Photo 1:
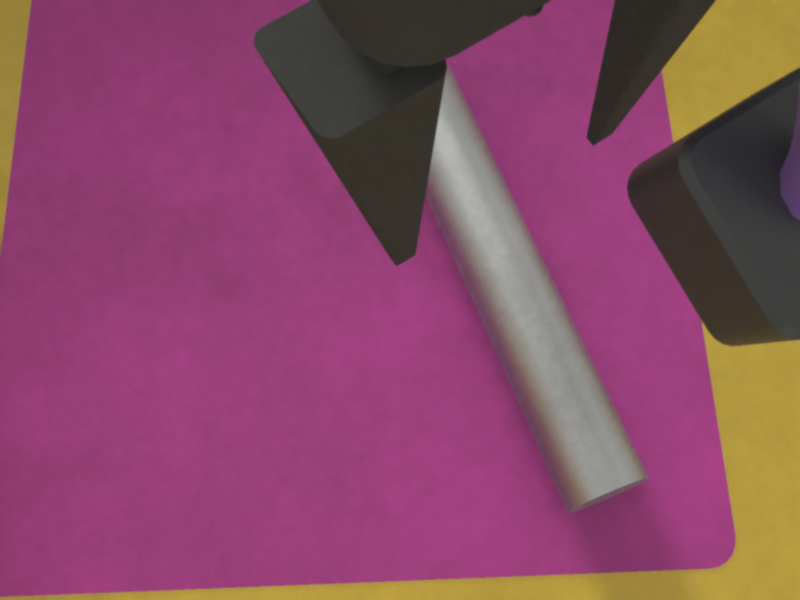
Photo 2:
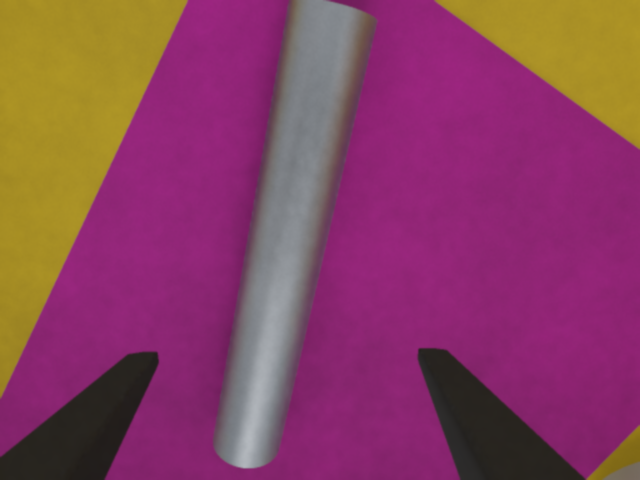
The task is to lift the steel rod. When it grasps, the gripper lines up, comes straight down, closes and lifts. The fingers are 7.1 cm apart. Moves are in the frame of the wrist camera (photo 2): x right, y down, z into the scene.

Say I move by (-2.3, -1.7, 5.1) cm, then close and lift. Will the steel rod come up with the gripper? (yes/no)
no

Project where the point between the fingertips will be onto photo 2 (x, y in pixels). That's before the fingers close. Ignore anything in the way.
(239, 277)

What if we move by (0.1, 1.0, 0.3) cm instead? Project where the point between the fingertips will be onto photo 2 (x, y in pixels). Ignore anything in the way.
(292, 388)

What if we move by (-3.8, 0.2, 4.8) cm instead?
(197, 328)

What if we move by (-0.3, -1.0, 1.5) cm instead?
(282, 310)

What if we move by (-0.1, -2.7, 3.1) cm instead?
(291, 253)
